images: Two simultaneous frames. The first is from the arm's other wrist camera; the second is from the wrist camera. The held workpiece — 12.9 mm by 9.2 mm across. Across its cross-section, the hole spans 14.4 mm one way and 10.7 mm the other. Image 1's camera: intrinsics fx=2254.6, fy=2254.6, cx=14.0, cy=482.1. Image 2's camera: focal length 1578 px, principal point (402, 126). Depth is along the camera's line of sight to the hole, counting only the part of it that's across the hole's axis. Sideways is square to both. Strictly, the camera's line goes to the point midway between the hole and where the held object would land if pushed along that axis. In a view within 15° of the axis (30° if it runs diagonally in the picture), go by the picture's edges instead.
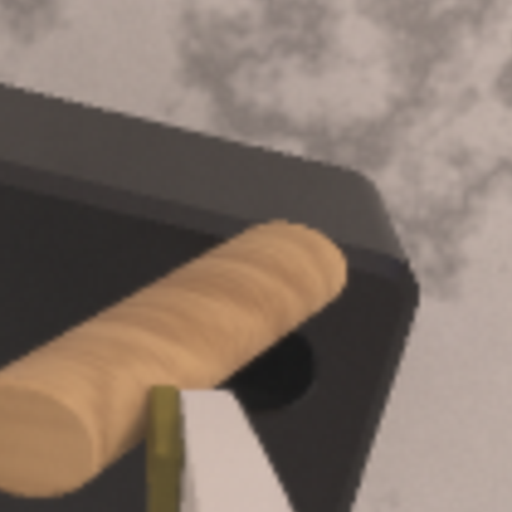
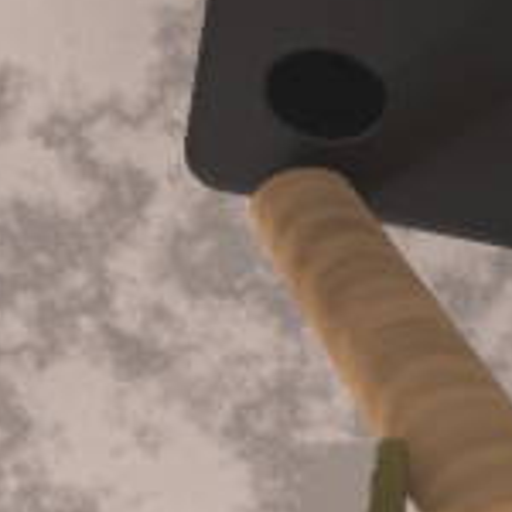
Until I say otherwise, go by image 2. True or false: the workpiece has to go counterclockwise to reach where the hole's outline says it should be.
False.
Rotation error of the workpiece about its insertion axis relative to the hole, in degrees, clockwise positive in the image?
-11
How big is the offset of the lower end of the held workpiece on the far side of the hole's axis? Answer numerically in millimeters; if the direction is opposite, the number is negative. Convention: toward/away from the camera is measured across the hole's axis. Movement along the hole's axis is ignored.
+12.4
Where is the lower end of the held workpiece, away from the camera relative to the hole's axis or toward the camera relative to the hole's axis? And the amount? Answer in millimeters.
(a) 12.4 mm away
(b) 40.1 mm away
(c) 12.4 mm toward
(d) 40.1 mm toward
a
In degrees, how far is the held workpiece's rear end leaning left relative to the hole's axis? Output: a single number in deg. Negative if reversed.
-22
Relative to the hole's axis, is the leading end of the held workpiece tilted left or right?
Left
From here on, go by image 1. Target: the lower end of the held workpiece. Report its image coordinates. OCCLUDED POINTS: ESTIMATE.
(287, 266)
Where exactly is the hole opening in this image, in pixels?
(249, 365)
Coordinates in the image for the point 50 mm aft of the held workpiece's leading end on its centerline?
(117, 376)
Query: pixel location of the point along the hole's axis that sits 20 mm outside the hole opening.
(262, 433)
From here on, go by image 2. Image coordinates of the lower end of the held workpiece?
(301, 203)
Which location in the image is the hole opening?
(324, 96)
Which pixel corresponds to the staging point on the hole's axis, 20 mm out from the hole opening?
(304, 146)
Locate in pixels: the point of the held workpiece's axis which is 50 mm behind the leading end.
(439, 412)
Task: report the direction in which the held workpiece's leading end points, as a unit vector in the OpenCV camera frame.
[-0.31, -0.34, 0.89]
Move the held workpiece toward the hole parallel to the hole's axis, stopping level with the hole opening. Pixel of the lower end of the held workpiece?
(304, 194)
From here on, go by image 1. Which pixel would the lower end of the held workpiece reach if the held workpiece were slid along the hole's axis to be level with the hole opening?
(285, 257)
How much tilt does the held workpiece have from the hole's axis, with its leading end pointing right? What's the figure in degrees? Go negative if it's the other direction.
+19
